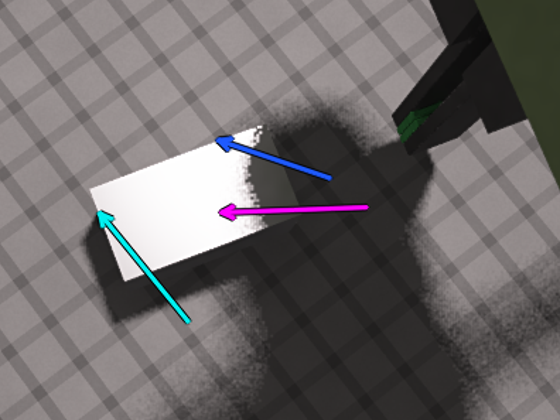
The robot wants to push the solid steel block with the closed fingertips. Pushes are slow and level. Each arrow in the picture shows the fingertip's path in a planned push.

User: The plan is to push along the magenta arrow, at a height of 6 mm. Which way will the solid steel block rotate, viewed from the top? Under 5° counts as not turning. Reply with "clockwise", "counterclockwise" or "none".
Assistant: none
